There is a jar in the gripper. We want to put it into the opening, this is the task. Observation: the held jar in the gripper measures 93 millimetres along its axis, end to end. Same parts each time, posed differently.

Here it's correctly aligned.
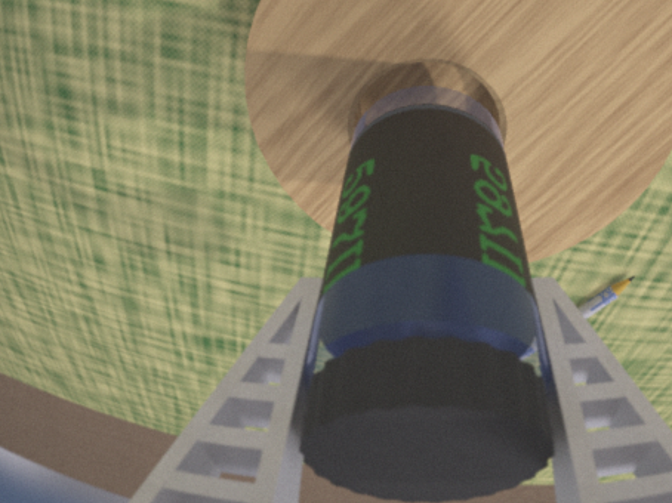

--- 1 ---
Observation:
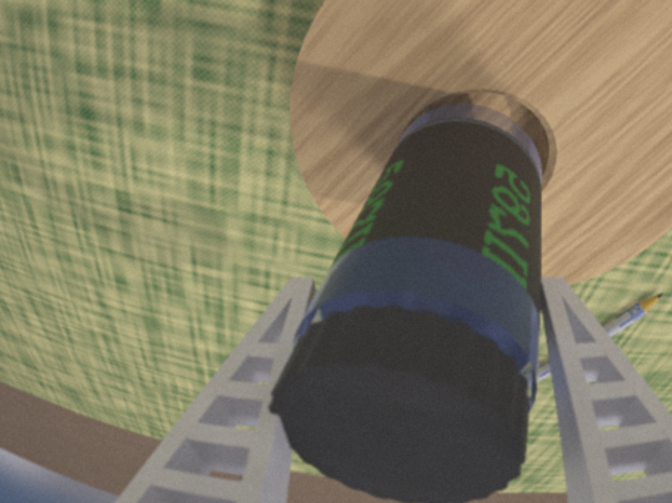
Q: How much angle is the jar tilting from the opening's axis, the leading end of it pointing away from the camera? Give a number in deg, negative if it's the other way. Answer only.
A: 8
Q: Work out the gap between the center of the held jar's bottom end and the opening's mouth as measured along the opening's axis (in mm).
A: 4.5 mm

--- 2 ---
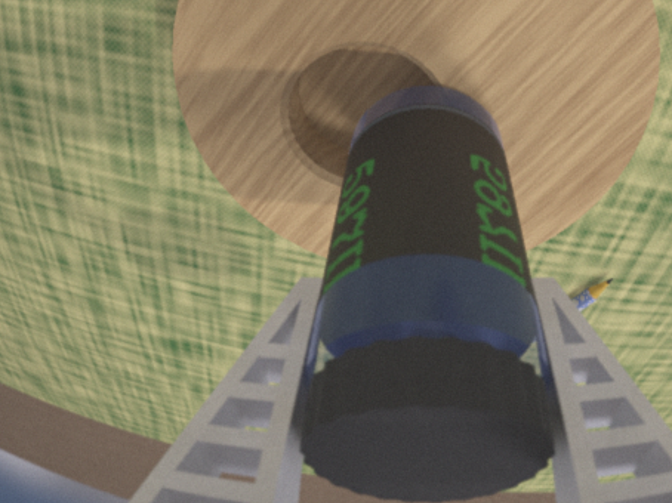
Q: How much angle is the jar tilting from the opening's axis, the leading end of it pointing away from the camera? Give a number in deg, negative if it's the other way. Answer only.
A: 0
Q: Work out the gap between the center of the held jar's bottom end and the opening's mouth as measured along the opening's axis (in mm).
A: 0.2 mm

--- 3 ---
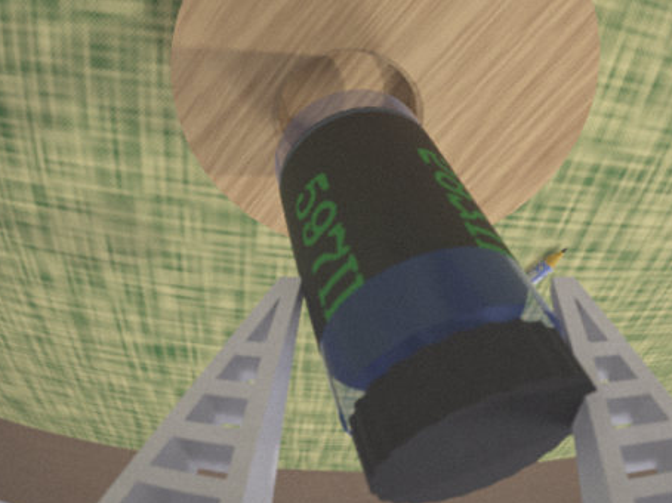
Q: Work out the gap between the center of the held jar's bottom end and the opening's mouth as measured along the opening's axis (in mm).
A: 20.7 mm
